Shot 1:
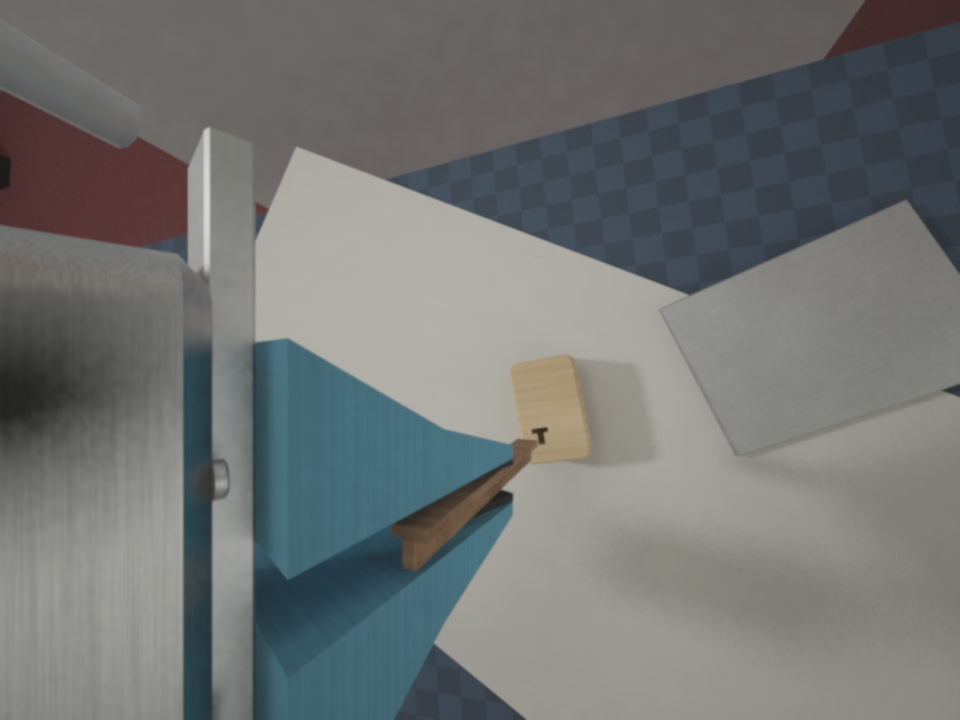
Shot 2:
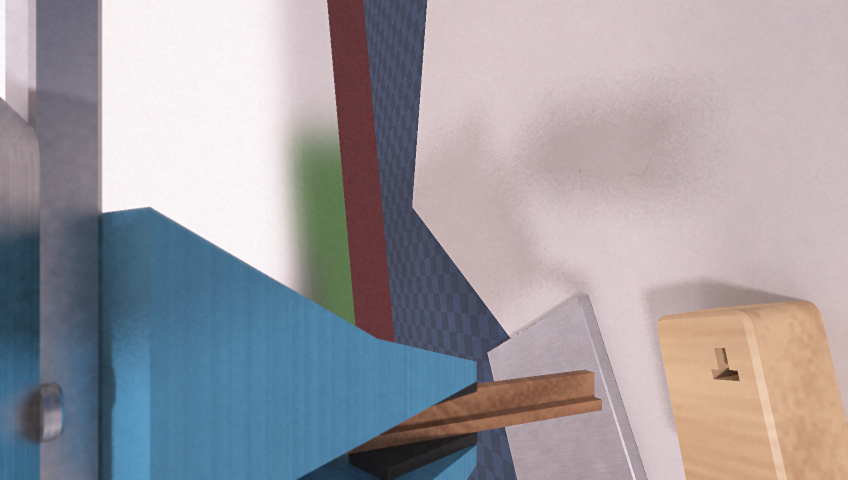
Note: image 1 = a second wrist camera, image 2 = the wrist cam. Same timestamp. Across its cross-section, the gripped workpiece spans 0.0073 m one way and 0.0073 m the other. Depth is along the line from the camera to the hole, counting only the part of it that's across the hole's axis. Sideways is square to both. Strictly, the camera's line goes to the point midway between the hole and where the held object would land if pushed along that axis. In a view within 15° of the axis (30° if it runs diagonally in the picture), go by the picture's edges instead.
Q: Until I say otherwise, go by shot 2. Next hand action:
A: Swing the gripped workpiece's rear end 7 deg further from the camera, pivoting on its tip. Roll it 11 deg anticlockwise, as seen from its rear end. Then push it straight in.
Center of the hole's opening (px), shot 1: (540, 436)
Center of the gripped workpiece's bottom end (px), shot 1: (527, 449)
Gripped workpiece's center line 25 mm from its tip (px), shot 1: (505, 468)
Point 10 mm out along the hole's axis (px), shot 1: (537, 439)
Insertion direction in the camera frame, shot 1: [0.30, 0.07, 0.95]
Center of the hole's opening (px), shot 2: (722, 364)
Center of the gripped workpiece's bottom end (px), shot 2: (590, 387)
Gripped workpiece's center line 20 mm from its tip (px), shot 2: (512, 399)
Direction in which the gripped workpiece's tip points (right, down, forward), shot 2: [0.91, 0.00, 0.41]
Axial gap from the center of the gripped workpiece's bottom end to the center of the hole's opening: 36.7 mm
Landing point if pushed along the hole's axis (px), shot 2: (722, 363)
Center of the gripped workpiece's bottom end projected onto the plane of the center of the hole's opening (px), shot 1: (540, 436)
